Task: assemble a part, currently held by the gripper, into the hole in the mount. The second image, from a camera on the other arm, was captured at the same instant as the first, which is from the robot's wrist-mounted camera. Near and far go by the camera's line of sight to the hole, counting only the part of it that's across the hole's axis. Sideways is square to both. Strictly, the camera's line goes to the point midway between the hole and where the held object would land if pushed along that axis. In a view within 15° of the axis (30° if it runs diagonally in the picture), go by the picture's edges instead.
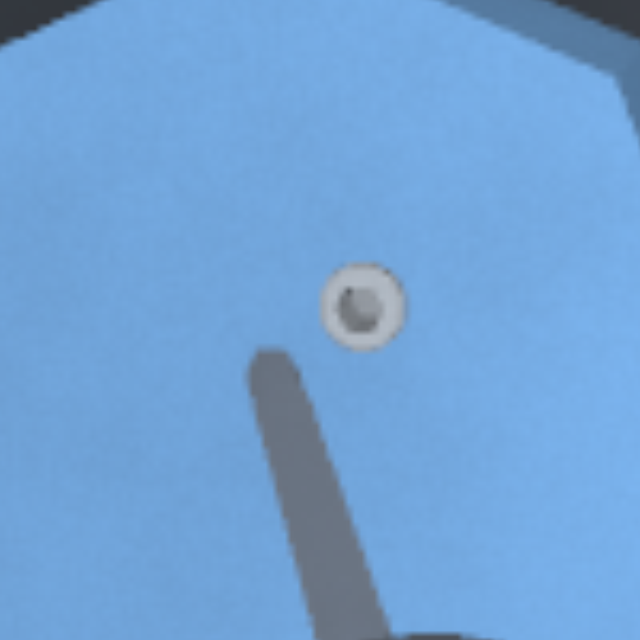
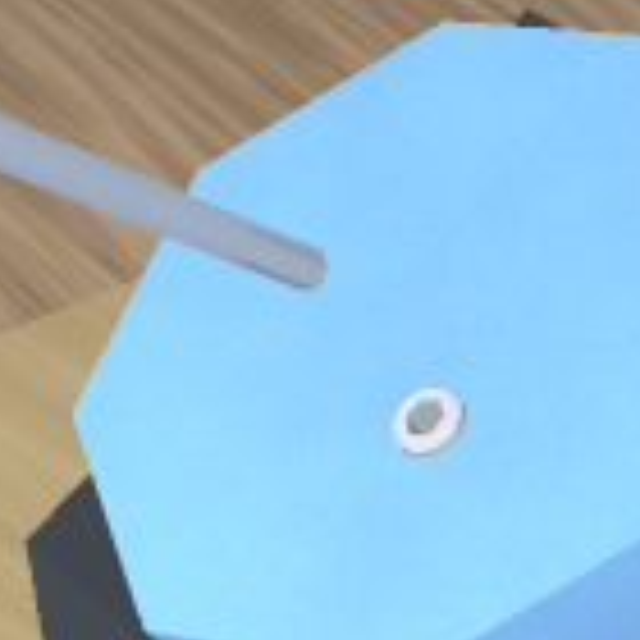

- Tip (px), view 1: [271, 371]
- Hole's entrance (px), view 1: [359, 309]
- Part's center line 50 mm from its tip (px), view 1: [339, 591]
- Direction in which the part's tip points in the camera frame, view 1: [-0.08, -0.39, 0.92]
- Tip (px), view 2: [313, 271]
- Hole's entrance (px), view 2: [424, 416]
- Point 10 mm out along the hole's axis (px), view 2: [374, 359]
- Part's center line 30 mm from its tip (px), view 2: [50, 163]
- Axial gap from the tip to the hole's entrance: 23.8 mm
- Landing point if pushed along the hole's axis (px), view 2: [436, 413]
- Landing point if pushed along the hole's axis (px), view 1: [348, 300]
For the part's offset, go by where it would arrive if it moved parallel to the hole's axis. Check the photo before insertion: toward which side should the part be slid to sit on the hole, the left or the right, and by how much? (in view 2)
The left, 1.1 mm
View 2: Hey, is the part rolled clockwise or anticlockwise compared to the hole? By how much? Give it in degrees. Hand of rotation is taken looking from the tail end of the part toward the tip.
Can't tell exactly from this view: somewhere between 11 deg clockwise and 21 deg anticlockwise. I'd look again from closer, or from another side.
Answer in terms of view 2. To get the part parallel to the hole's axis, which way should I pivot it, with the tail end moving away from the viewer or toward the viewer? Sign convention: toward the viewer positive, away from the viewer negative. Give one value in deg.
-3
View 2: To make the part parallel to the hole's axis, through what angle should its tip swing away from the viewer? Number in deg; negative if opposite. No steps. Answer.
-3
